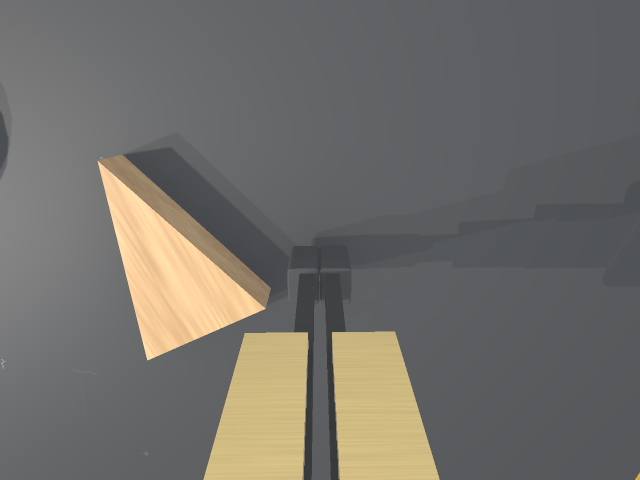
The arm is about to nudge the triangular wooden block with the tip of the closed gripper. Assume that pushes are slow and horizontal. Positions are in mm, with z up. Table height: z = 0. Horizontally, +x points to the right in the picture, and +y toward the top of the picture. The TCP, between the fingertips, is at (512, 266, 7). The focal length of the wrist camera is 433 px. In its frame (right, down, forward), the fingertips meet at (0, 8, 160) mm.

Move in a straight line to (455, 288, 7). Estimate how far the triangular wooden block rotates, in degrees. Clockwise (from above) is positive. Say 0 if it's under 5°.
-18
